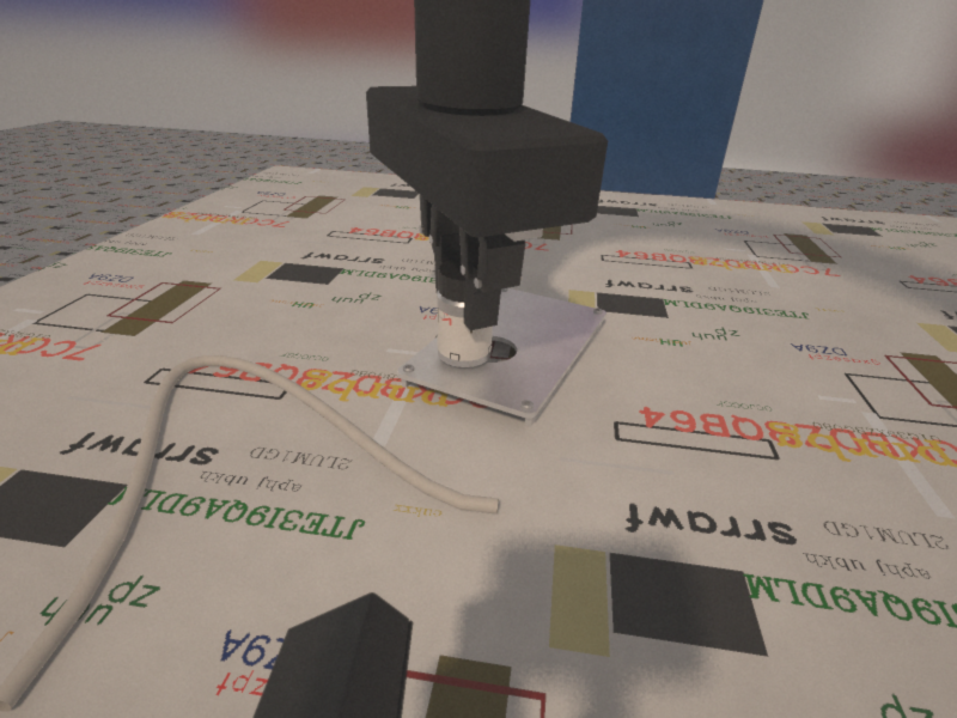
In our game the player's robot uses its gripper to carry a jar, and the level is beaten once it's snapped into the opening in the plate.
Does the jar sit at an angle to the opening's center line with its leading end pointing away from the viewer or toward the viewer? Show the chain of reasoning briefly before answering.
Leading end at [464, 355]
10 mm back along its center line: [464, 340]
If it were straight, that would be at [464, 339]
The difference has a component of 0.4 px toward the viewer
At about 0.87 px/mm, that's 0.4 / 0.87 = 0.5 mm
Its upper end leans asin(0.5 / 10) = 3° that way, so its leading end points away from the viewer
So: Away
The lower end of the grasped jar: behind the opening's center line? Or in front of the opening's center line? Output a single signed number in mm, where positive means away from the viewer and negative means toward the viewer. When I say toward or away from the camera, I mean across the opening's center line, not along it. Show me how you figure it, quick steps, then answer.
Leading end at [464, 355], opening at [490, 348]
Gap along the axis ≈ 0.7 mm
Pushed straight in, it lands at [464, 356]
Its miss has a component of 8.7 px toward the viewer
Scale that way ≈ 0.88 px/mm
Offset = 8.7 / 0.88 = 9.9 mm
So: -9.9
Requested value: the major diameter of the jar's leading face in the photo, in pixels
46 px
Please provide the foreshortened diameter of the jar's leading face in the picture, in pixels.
25 px
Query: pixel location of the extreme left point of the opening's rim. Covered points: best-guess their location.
[463, 347]
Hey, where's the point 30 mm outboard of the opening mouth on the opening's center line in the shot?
[492, 301]
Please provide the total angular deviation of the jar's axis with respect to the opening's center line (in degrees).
2 deg
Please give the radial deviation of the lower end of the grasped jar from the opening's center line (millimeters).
17.8 mm
